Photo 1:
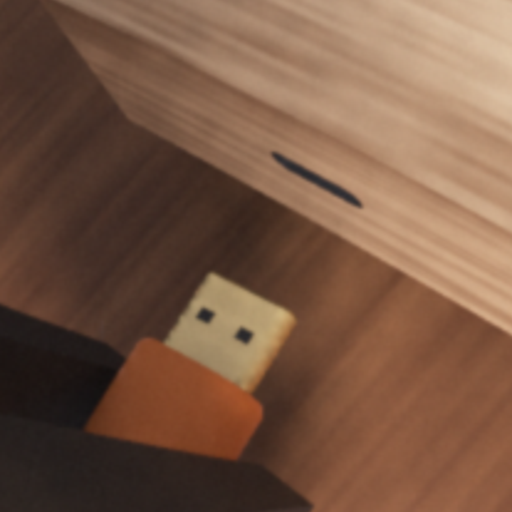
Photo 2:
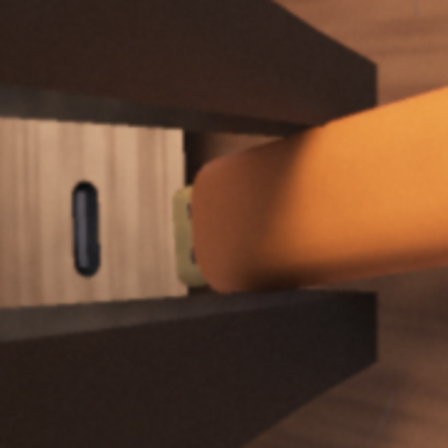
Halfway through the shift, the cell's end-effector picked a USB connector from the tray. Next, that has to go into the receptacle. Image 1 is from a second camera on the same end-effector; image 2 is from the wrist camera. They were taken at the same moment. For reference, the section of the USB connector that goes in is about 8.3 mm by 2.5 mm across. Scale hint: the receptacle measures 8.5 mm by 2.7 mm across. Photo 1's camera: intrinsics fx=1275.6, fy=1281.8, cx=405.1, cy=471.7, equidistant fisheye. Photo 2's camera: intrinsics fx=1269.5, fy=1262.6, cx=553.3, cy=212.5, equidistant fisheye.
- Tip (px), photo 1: (253, 294)
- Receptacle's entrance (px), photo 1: (316, 179)
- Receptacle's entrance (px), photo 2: (86, 228)
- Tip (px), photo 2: (185, 237)
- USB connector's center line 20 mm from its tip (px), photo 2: (327, 204)
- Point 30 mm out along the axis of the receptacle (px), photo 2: (282, 206)
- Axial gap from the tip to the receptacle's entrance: 8.7 mm
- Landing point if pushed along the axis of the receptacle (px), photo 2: (135, 242)
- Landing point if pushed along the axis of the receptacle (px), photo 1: (320, 204)
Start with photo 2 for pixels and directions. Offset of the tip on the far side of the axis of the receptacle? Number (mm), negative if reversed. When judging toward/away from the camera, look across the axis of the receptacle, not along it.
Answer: 4.9
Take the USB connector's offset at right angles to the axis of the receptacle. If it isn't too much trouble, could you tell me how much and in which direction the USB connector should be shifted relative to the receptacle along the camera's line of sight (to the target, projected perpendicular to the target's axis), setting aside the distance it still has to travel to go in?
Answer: 4.9 mm toward the camera
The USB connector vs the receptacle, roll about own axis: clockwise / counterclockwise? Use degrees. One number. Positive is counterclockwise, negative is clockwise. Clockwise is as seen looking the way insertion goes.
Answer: 0.0
